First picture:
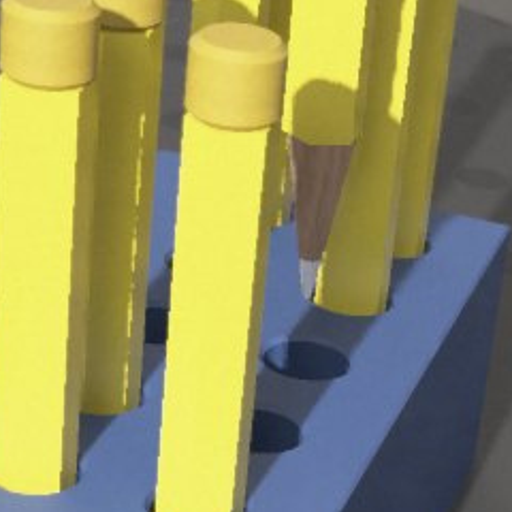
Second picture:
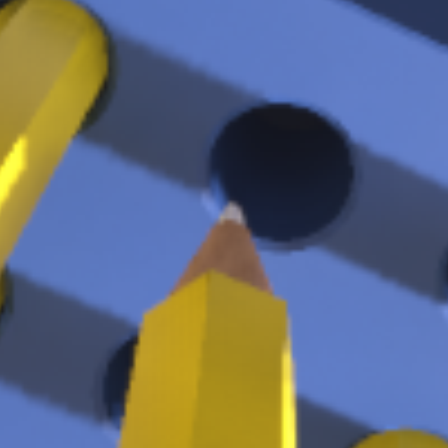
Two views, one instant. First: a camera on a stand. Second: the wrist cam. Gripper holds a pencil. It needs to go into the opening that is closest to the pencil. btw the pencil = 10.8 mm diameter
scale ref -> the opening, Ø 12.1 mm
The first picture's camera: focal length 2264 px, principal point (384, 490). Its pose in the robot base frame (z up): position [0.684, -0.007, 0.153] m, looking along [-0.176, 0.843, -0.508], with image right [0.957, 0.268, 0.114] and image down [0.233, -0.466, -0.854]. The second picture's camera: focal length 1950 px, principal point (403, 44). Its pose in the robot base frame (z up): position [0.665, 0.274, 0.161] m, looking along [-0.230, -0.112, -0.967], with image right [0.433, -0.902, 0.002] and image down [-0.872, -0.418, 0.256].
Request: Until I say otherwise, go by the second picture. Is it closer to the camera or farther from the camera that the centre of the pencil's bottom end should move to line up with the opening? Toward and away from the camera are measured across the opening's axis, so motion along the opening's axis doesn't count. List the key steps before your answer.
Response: The second picture: leading end at (232, 210), opening at (279, 175)
The first picture: leading end at (306, 296), opening at (307, 357)
Let g be the gap along the axis, d the offset away from the second picture's camera, and s the offset to the right in the second picture
s ≈ -3.2 mm
In the second picture it looks 3.4 mm out along the axis: 0.33 g + 0.95 d + 0.03 s = 3.4
In the first picture it looks 8.2 mm out along the axis: 0.89 g + 0.01 d - 0.46 s = 8.2
Solving: g = 7.5 mm, d = 1.1 mm
Answer: closer

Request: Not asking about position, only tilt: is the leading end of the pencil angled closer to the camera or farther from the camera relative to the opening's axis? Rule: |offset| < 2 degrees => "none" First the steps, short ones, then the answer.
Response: If it were straight, the pencil would be seen about 20° from end-on
It's seen about 21° from end-on
Its back end leans 21 - 20 = 1° farther from the camera, so its leading end points closer to the camera
Answer: none

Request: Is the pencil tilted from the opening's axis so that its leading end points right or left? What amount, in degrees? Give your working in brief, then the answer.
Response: Leading end at (232, 210)
30 mm back along its center line: (216, 378)
If it were straight, that would be at (192, 370)
The difference has a component of 24.5 px right
At about 15.75 px/mm, that's 24.5 / 15.75 = 1.6 mm
Its back end leans asin(1.6 / 30) = 3° that way, so its leading end points left
Answer: left, 3 degrees

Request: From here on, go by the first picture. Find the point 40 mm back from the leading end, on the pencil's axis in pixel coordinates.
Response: (333, 20)

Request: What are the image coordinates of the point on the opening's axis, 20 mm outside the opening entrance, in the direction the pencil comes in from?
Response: (321, 223)

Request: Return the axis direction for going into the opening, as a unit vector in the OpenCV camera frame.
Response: [-0.11, 0.85, 0.51]

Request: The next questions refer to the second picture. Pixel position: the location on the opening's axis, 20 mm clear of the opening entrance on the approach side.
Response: (263, 264)

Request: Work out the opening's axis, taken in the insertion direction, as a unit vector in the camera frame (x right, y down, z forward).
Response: [0.00, -0.26, 0.97]

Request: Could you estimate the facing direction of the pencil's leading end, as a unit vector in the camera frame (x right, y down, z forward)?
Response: [-0.05, -0.27, 0.96]

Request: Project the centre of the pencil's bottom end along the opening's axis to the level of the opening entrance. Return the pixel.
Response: (239, 179)

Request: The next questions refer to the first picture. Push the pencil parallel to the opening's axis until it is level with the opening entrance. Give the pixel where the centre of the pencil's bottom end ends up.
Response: (301, 345)

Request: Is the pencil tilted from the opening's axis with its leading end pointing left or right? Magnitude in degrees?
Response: right, 1 degree

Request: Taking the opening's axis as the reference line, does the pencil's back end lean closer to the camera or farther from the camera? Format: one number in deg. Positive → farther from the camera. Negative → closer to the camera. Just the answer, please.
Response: -3

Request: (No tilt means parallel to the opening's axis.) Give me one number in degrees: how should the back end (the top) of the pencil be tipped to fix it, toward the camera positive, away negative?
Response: -3°
